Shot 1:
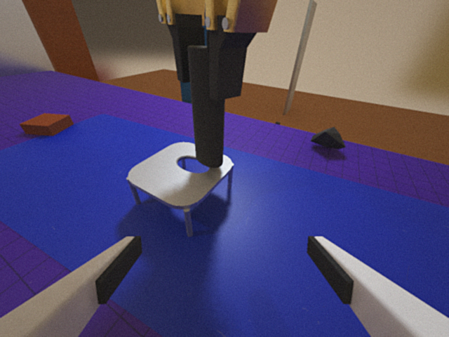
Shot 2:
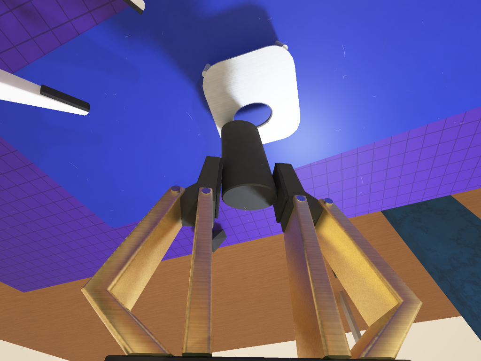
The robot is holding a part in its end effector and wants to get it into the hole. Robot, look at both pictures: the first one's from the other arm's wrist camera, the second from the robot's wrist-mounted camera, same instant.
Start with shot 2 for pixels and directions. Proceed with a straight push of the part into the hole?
Not yet. Roll the part 23° anticlockwise, as seen from its tail end. Move the part 13.6 mm to the right and 9.1 mm nearer to the camera. Then slide it straight in.
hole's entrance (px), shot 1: x=192, y=163
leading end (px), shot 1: x=209, y=159
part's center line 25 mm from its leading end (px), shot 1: x=208, y=135
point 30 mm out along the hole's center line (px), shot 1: x=190, y=136
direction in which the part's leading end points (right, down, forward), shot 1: [-0.03, 0.81, 0.58]
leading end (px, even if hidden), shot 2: x=240, y=131
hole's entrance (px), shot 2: x=252, y=116
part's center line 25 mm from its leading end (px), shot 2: x=242, y=144
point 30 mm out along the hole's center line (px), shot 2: x=255, y=130
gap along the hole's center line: 6.7 mm
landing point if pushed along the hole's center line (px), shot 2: x=239, y=128
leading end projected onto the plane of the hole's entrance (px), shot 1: x=209, y=164
